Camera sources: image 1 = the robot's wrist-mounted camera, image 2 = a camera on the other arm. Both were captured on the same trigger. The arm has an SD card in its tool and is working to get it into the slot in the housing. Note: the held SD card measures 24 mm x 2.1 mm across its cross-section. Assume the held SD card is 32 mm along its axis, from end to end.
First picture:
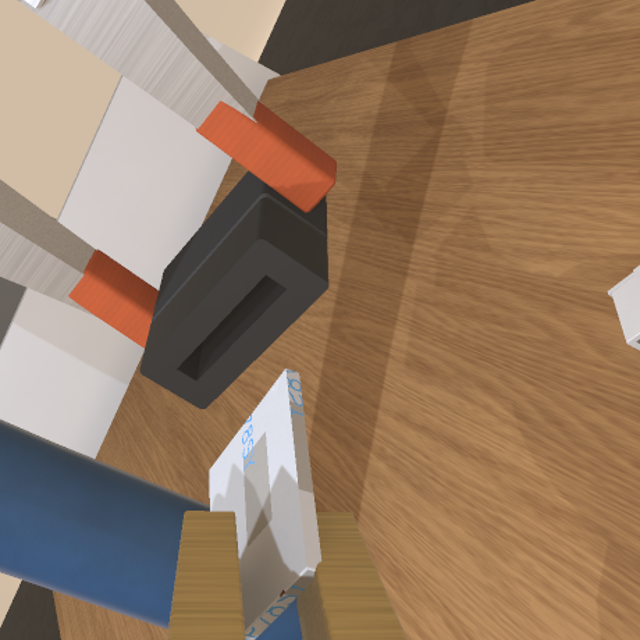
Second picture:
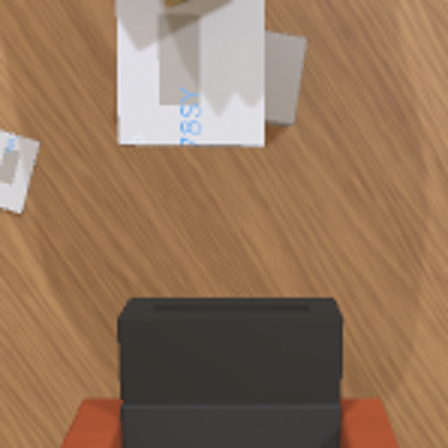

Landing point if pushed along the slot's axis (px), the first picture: [260, 313]
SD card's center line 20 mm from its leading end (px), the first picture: [258, 537]
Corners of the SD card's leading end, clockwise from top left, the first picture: [285, 367], [299, 372], [221, 472], [209, 468]
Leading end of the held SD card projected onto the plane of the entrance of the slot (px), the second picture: [194, 305]

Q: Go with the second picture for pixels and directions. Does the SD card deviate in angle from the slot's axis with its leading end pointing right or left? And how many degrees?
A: 0.4 degrees left
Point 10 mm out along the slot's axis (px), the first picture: [225, 367]

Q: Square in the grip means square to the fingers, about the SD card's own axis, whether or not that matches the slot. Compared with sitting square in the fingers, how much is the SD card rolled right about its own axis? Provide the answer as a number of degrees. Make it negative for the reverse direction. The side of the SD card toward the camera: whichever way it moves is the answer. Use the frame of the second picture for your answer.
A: -24.7

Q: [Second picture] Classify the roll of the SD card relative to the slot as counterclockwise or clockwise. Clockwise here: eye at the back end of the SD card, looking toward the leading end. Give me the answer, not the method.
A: Counterclockwise
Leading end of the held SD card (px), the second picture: [192, 146]

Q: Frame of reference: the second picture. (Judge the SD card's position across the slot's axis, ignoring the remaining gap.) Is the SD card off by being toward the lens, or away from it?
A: Away from the lens, 2 mm.

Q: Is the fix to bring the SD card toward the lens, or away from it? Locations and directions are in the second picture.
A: Toward the lens, 2 mm.
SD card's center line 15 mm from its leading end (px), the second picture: [191, 53]

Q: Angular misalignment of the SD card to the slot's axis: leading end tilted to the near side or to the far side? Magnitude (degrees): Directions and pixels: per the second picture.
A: 7.0 degrees to the near side

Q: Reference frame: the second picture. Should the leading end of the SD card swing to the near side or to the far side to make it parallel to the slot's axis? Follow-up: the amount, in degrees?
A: 7.0 degrees to the far side
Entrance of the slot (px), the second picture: [231, 308]
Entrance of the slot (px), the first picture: [229, 330]
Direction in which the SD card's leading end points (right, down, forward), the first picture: [-0.01, -0.65, 0.76]
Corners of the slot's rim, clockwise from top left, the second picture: [155, 304], [307, 304], [309, 311], [152, 311]
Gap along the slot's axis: 27 mm
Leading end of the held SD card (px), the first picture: [251, 422]
